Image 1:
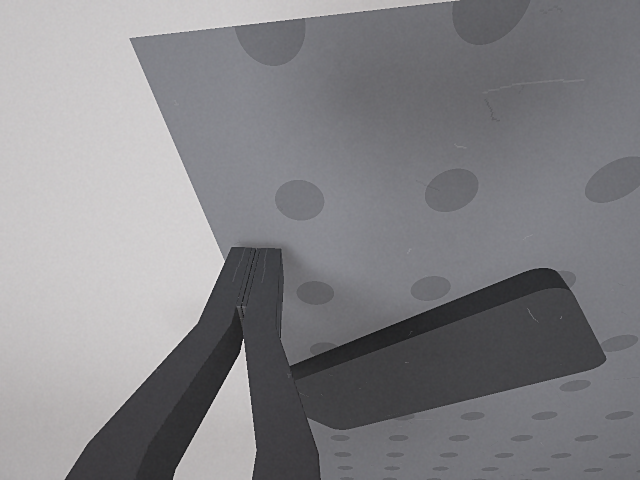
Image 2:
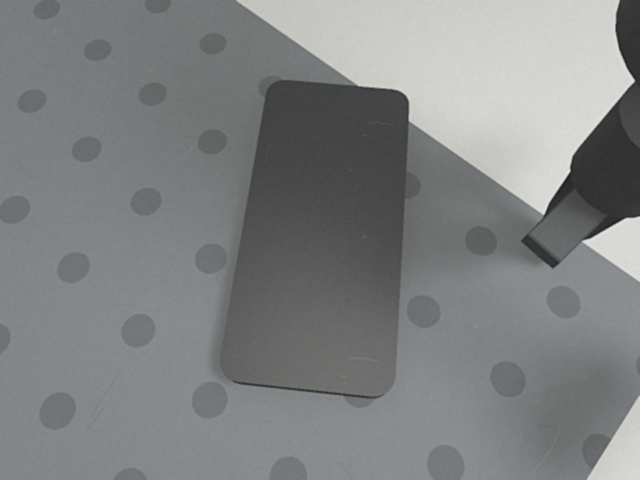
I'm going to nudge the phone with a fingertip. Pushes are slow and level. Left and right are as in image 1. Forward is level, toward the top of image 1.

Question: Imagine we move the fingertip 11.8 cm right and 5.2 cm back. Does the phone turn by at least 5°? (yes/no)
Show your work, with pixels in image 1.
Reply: The push goes from (258, 263) to (539, 350).
In image 1, it goes mostly right.
The center of mass is at (412, 372).
The push's line passes above the center of mass.
Pushing right, above the center of mass, turns it clockwise.
Answer: yes

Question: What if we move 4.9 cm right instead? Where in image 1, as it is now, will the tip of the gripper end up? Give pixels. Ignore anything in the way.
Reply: (403, 266)

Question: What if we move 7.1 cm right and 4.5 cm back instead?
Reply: (437, 339)

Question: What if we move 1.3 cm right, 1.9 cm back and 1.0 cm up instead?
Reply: (298, 322)
